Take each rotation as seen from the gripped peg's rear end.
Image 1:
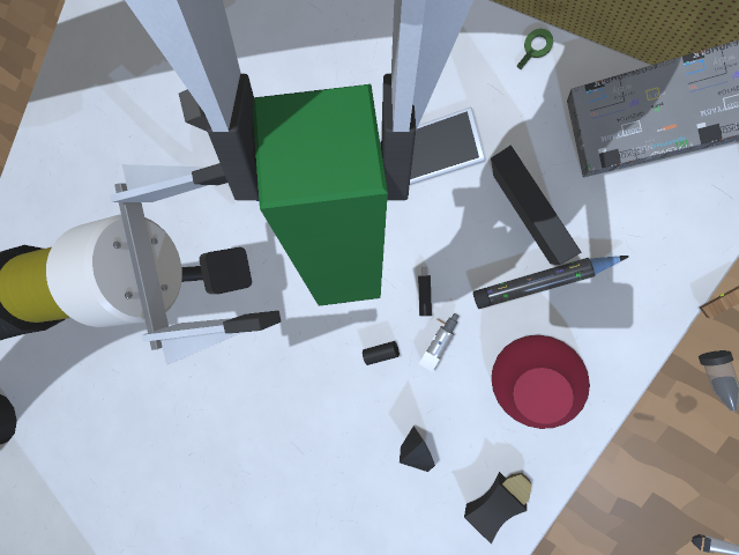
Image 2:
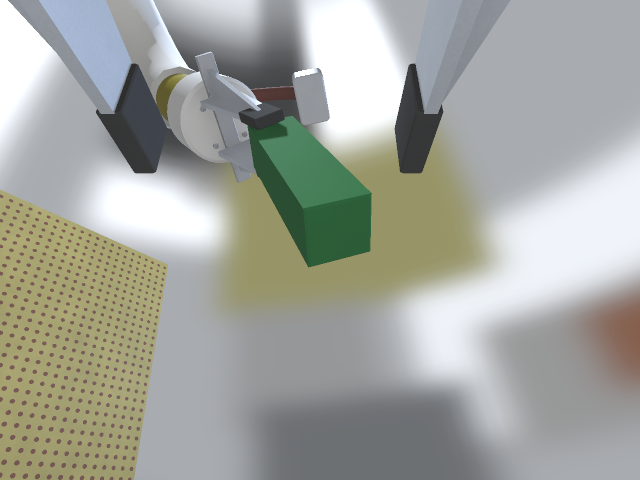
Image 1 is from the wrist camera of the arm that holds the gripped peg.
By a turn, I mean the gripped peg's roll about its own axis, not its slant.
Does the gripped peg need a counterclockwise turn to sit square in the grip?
No
